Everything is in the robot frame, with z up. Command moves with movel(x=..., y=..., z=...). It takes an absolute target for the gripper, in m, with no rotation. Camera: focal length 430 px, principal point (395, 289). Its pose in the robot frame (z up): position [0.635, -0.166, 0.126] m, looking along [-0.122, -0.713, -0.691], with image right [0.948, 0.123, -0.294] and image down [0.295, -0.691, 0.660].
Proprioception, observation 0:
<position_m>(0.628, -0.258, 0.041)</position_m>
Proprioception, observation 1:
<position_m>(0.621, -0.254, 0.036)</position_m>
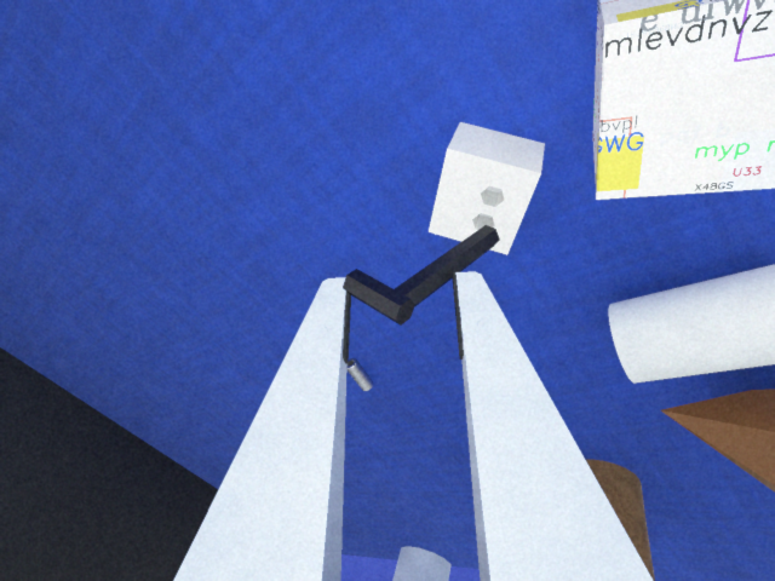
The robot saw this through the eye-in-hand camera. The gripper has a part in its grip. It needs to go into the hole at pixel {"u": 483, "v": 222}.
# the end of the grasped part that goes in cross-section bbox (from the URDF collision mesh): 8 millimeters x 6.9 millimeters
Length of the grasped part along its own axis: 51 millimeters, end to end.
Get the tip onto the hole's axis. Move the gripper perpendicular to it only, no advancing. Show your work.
Now at (0.621, -0.254, 0.036)
Move by (-0.003, -0.002, 0.000)
x: 0.621 - 0.003 = 0.618
y: -0.254 - 0.002 = -0.256
z: 0.036 + 0.000 = 0.036
Answer: movel(x=0.618, y=-0.256, z=0.036)
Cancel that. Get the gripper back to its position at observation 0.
movel(x=0.628, y=-0.258, z=0.041)
